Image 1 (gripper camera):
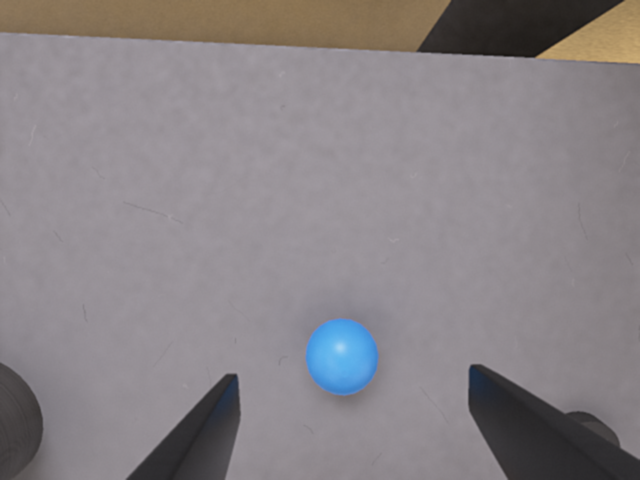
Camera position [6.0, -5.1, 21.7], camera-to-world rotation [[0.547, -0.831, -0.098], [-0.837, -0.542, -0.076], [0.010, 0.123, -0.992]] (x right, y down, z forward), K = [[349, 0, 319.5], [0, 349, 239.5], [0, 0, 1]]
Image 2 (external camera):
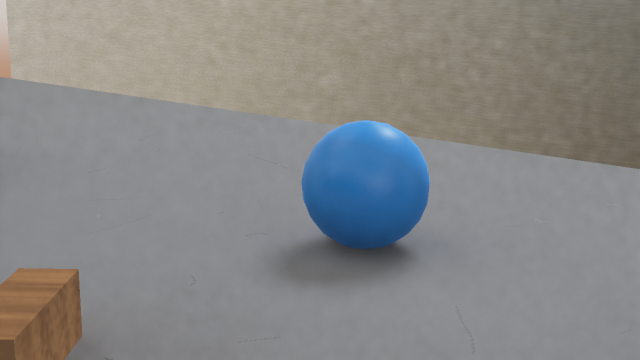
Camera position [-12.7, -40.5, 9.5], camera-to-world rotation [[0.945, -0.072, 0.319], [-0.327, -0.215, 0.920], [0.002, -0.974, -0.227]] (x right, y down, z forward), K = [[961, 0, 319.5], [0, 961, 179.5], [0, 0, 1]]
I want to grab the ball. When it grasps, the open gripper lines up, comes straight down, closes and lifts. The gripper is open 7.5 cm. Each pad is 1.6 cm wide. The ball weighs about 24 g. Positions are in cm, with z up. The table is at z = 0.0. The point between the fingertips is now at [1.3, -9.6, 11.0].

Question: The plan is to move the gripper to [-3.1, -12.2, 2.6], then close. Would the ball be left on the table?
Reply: Yes.

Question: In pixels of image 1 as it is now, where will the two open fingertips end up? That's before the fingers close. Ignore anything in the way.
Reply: [269, 397] and [398, 392]

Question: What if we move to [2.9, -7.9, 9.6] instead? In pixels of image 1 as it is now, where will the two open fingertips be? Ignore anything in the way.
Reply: [230, 315] and [438, 308]

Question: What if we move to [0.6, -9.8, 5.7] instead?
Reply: [259, 348] and [416, 342]
